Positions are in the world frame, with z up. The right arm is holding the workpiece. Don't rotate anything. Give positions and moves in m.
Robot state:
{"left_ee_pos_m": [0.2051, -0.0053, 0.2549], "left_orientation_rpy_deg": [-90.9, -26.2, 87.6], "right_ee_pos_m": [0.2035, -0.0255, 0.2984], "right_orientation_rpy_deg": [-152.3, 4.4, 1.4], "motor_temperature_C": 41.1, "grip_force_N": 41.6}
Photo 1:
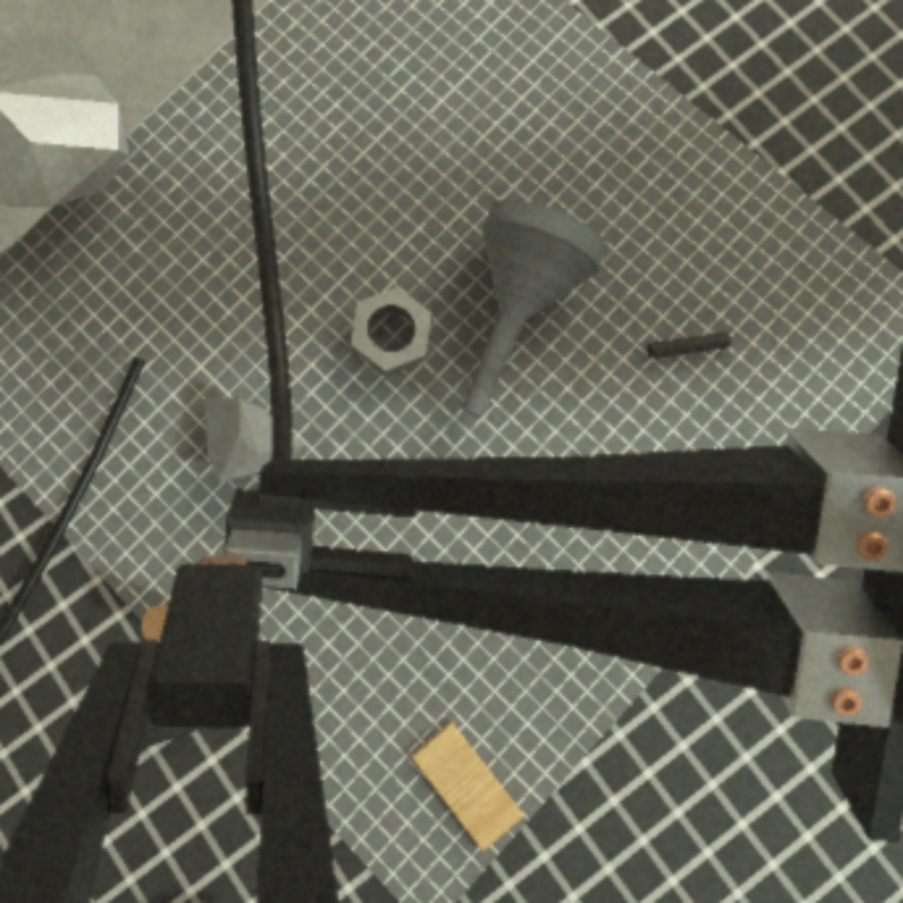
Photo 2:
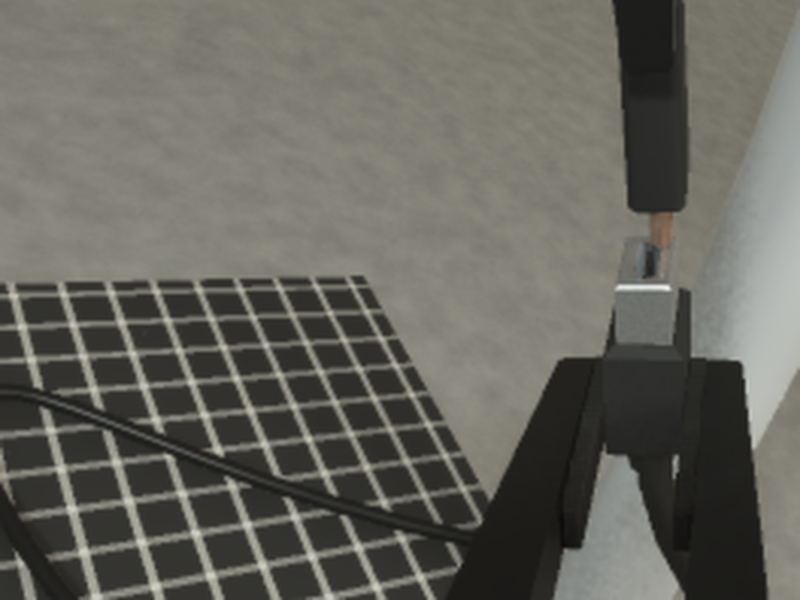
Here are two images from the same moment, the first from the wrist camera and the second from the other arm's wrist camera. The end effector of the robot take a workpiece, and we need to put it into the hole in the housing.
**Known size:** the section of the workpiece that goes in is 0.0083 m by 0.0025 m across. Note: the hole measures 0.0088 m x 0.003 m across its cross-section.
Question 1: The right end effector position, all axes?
[0.2035, -0.0255, 0.2984]

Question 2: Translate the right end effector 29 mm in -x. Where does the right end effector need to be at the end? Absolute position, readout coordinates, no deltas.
[0.1745, -0.0255, 0.2984]
